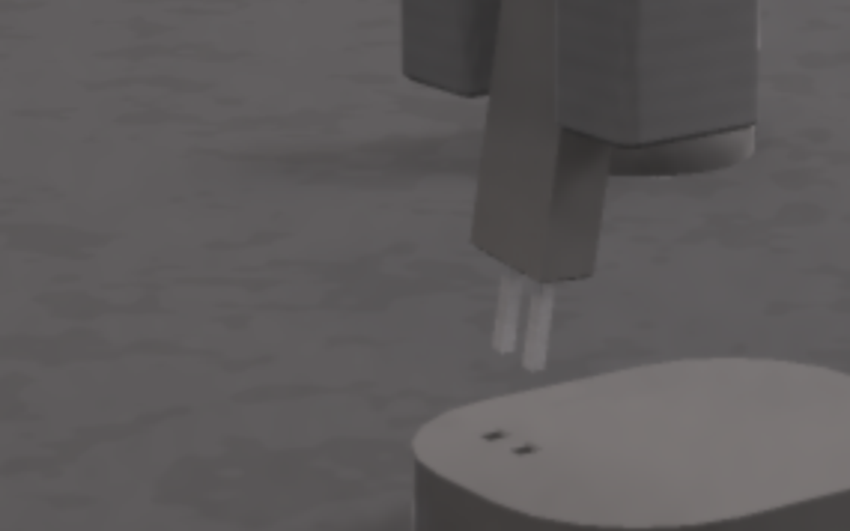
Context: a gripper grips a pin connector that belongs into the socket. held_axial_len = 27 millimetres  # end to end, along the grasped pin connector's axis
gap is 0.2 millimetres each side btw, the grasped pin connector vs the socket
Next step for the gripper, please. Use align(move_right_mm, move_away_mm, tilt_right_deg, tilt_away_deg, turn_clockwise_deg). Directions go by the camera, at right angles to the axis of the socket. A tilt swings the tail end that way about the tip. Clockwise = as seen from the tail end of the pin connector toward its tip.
align(-0.6, -7.3, -7, 3, 2)
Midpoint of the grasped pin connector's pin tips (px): [517, 358]
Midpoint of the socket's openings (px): [508, 441]
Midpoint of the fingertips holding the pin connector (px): [576, 101]
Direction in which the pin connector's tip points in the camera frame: [-0.15, 0.95, 0.27]
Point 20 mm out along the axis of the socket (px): [509, 147]
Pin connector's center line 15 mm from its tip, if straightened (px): [518, 143]
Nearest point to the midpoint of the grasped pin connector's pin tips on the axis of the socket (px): [508, 392]
